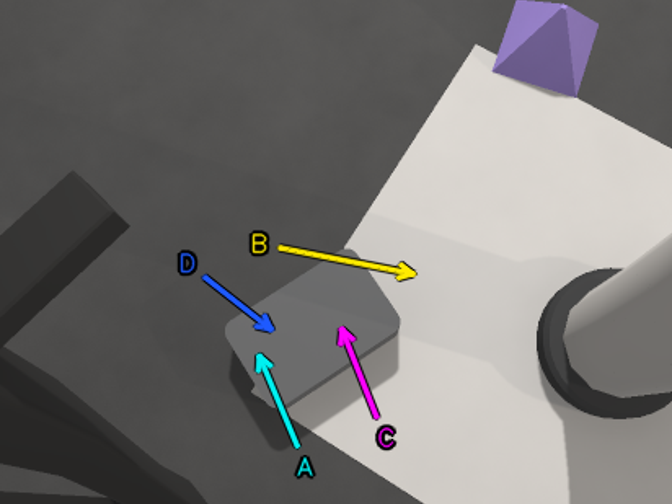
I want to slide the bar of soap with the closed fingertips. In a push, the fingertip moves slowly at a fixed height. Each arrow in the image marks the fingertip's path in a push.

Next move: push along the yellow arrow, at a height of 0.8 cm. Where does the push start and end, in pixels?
From [280, 247] to [412, 273]

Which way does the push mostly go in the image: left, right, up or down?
right

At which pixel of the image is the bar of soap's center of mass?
[314, 329]

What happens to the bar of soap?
It slides, and turns clockwise by about 25° (seen from above).
